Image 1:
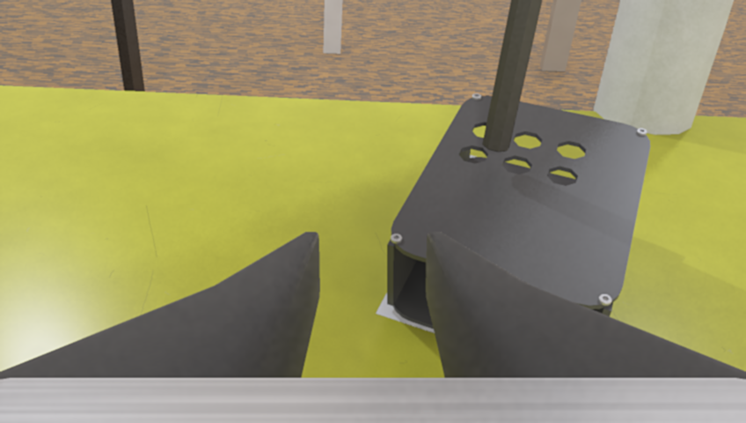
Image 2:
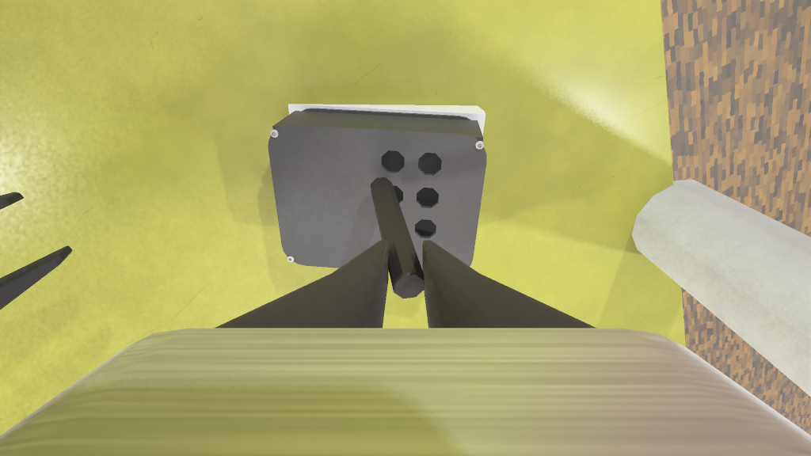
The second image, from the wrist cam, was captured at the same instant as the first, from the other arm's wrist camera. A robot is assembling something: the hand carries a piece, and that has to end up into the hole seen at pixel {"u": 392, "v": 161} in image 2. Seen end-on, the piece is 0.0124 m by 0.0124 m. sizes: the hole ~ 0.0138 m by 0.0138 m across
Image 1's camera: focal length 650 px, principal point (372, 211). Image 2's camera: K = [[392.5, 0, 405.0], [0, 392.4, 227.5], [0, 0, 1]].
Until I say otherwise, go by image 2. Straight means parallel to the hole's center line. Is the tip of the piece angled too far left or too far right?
Too far left
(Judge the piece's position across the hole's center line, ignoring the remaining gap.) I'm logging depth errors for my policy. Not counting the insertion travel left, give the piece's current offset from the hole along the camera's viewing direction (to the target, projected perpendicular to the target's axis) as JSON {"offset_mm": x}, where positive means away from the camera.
{"offset_mm": 12.6}
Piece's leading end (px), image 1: (495, 146)
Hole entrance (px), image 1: (473, 154)
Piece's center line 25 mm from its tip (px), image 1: (506, 97)
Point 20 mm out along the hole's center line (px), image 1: (477, 121)
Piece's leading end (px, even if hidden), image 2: (381, 186)
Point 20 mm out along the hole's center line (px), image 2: (389, 174)
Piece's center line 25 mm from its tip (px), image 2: (386, 206)
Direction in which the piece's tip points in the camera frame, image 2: [-0.17, -0.50, 0.85]
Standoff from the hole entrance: 11.8 mm
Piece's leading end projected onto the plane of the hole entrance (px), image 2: (383, 179)
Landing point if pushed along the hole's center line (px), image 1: (492, 166)
